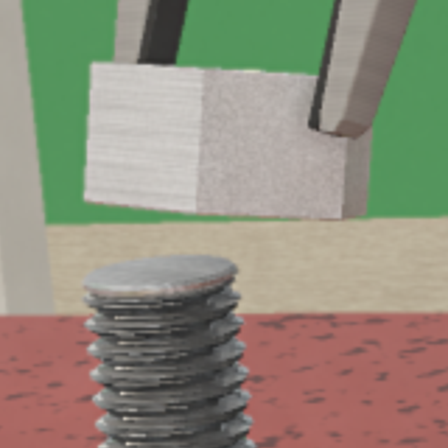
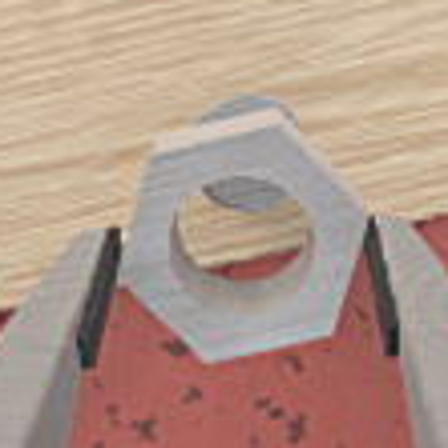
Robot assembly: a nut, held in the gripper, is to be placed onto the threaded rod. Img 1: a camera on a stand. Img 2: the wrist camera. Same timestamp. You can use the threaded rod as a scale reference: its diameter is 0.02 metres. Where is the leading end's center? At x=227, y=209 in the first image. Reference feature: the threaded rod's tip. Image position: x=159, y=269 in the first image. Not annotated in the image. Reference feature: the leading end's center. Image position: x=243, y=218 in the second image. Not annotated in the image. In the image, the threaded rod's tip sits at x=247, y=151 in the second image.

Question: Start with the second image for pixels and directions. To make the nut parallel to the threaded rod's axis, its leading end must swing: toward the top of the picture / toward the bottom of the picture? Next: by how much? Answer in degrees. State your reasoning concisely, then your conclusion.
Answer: Leading end at x=243, y=218
10 mm back along its center line: x=242, y=234
If it were straight, that would be at x=241, y=221
The difference has a component of 13.2 px toward the bottom of the picture
At about 6.73 px/mm, that's 13.2 / 6.73 = 2.0 mm
Its tail end leans asin(2.0 / 10) = 12° that way, so its leading end points toward the top of the picture
Answer: Down, 12 degrees
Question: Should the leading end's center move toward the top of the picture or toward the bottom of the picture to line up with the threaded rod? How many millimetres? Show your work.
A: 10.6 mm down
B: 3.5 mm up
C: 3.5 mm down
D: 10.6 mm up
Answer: Leading end at x=243, y=218, threaded rod at x=247, y=151
Gap along the axis ≈ 5.7 mm
Pushed straight on, it lands at x=244, y=217
Its miss has a component of 65.5 px toward the bottom of the picture
Scale that way ≈ 6.17 px/mm
Offset = 65.5 / 6.17 = 10.6 mm
Answer: D
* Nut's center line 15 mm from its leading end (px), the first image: x=234, y=87
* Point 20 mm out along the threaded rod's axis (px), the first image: x=142, y=108
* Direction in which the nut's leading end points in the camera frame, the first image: [-0.06, 0.98, 0.17]
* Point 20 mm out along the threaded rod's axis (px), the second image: x=243, y=149
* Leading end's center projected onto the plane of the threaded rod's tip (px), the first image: x=231, y=254
